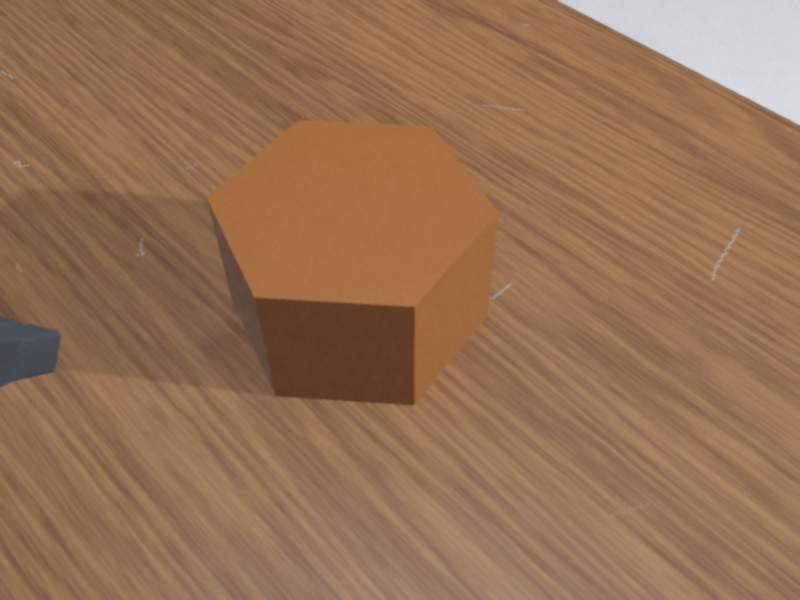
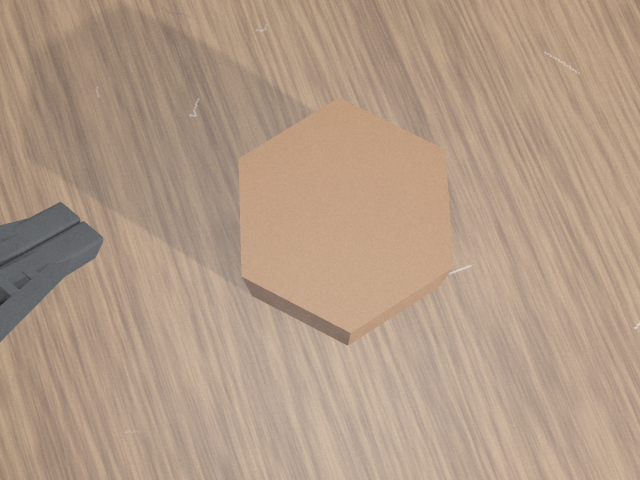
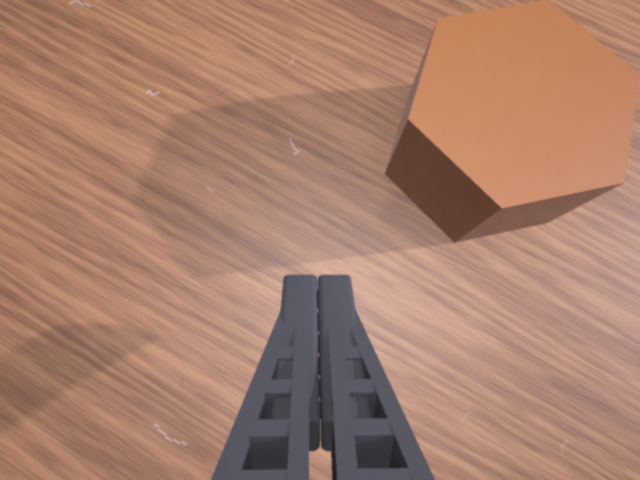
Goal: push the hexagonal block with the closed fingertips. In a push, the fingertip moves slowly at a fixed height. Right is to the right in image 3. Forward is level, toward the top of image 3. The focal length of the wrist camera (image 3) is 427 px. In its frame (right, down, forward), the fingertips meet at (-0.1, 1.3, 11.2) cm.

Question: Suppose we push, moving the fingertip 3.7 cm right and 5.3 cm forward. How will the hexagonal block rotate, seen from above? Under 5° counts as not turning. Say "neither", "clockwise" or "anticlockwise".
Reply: clockwise

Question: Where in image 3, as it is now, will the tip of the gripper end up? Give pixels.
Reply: (442, 109)

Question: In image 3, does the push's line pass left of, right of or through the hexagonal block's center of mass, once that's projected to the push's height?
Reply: Left of it
